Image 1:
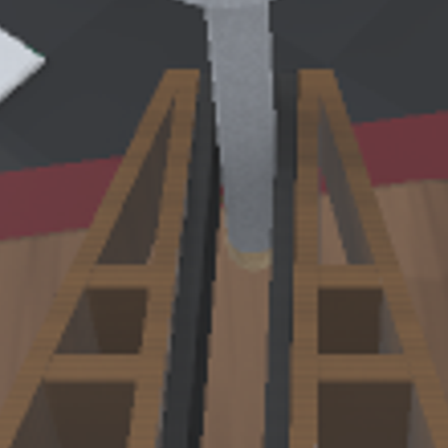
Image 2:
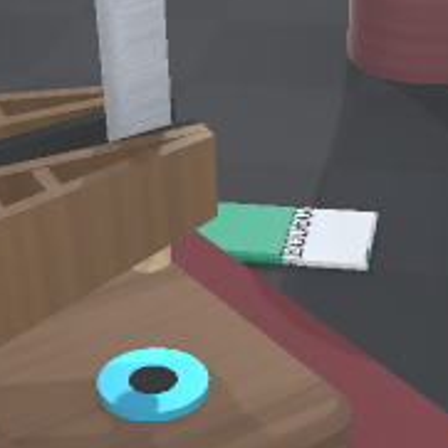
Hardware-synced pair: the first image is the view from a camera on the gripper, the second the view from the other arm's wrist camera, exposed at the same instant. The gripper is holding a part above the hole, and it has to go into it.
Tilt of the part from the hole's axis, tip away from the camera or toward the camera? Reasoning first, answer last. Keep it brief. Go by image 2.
Tip at (149, 260)
30 mm back along its center line: (131, 28)
If it were straight, that would be at (137, 22)
The difference has a component of 5.2 px toward the camera
At about 3.42 px/mm, that's 5.2 / 3.42 = 1.5 mm
Its upper end leans asin(1.5 / 30) = 3° that way, so its tip points away from the camera
Answer: Away
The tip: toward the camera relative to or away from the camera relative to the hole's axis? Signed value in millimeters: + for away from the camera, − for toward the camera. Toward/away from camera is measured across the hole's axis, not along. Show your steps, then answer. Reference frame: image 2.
Image 2: tip at (149, 260), hole at (153, 379)
Image 1: tip at (254, 245), hole at (350, 346)
Let g be the gap along the axis, d the offset away from image 2's camera, and s the offset to the right in image 2
s ≈ 0.4 mm
In image 2 it looks 14.6 mm out along the axis: 0.81 g + 0.58 d = 14.6
In image 1 it looks -8.6 mm across the axis (right is positive): -0.91 d + 0.42 s = -8.6
Solving: g = 11.1 mm, d = 9.6 mm
Answer: 9.6
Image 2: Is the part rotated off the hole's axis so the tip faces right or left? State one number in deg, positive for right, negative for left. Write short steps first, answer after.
Tip at (149, 260)
30 mm back along its center line: (131, 28)
If it were straight, that would be at (137, 22)
The difference has a component of 5.5 px left
At about 9.25 px/mm, that's 5.5 / 9.25 = 0.6 mm
Its upper end leans asin(0.6 / 30) = 1° that way, so its tip points right
Answer: 1
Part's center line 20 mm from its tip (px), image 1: (245, 117)
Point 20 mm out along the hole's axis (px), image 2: (145, 235)
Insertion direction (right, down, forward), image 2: [0.06, 0.80, 0.60]
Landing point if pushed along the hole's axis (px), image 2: (153, 335)
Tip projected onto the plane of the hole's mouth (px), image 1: (263, 309)
